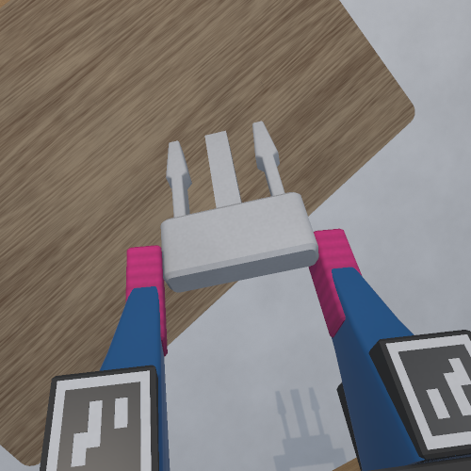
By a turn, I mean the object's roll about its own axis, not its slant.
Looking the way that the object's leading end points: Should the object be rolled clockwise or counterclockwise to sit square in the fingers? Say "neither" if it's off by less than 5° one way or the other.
clockwise
